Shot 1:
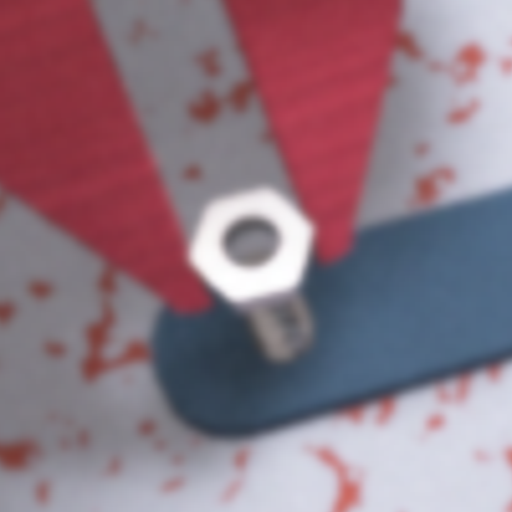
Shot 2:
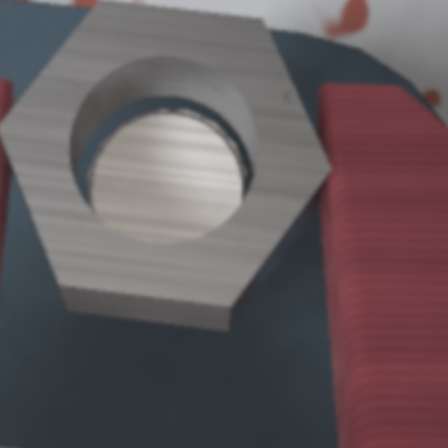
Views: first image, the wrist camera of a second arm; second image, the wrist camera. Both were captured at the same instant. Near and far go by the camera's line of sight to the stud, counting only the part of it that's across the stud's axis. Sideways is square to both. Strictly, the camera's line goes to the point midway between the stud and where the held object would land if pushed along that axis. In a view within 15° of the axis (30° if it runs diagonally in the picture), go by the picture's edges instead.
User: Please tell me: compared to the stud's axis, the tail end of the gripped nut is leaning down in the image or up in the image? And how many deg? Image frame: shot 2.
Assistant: Up, 8°
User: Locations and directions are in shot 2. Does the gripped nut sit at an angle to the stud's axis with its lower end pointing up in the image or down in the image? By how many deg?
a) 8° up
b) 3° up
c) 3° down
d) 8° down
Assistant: d
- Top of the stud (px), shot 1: (261, 274)
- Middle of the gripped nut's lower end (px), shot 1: (257, 260)
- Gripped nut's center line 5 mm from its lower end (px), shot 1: (253, 247)
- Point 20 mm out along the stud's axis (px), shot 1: (235, 203)
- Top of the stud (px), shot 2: (167, 189)
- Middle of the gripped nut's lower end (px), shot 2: (165, 182)
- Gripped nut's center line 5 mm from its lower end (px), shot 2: (164, 157)
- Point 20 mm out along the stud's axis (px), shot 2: (169, 146)
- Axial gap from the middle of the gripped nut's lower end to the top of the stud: 4 mm
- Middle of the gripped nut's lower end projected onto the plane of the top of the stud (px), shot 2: (165, 189)
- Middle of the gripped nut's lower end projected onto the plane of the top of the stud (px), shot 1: (262, 274)
